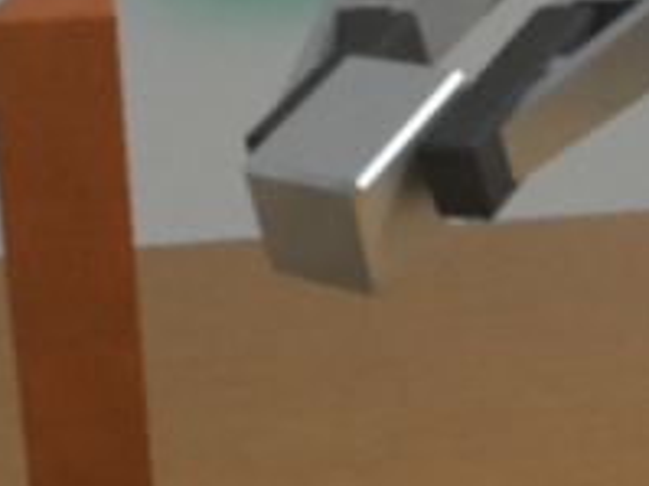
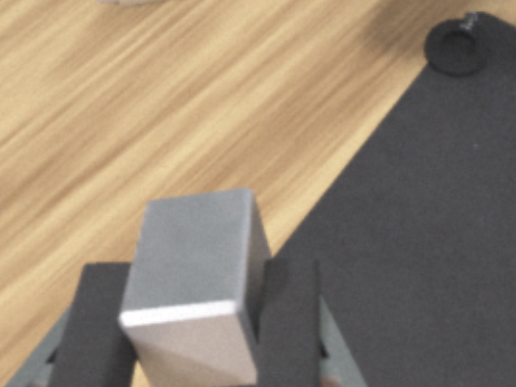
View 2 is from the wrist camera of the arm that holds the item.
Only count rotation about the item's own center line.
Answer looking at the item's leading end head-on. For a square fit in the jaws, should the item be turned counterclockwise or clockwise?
Counterclockwise
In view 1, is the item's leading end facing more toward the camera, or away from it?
Toward
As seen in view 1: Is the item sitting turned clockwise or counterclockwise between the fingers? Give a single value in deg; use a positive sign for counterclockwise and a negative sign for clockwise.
-8
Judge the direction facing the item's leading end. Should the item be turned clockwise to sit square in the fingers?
No
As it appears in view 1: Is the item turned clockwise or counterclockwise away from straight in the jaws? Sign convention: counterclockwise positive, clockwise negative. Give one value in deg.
-8
